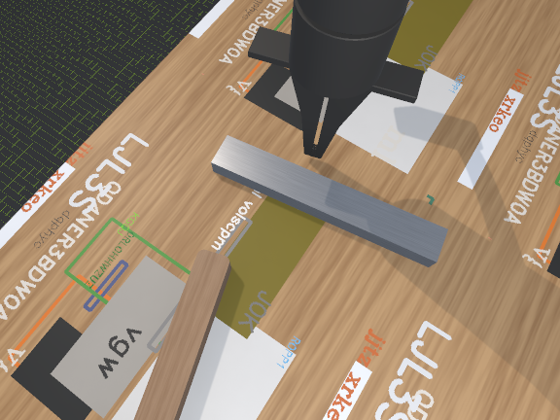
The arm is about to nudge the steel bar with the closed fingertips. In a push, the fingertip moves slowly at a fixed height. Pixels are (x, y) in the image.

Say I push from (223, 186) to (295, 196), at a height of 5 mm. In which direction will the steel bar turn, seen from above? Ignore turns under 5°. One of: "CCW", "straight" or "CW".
CW
